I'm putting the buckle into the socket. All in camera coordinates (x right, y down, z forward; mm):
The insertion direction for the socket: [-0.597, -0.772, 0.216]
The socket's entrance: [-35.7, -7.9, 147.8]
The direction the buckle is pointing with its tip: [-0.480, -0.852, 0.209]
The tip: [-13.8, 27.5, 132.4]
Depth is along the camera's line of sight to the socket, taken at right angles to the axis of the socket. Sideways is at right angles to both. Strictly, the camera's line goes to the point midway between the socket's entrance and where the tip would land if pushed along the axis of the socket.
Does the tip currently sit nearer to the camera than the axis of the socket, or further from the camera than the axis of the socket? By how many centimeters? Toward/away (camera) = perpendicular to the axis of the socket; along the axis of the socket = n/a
0.52 cm nearer
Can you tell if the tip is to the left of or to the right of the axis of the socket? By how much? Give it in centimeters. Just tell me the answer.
0.54 cm left
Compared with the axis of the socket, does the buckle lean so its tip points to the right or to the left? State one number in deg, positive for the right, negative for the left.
8
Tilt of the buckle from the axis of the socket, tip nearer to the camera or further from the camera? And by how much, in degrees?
2° nearer
